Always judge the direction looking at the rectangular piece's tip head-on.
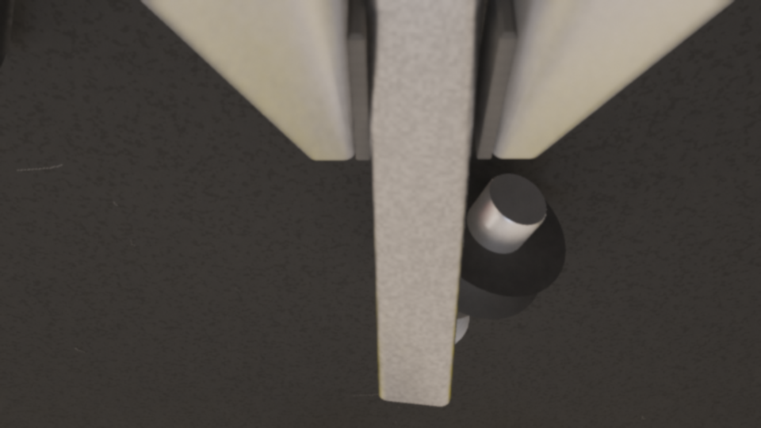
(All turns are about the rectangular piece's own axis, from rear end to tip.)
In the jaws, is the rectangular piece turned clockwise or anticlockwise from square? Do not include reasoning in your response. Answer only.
anticlockwise
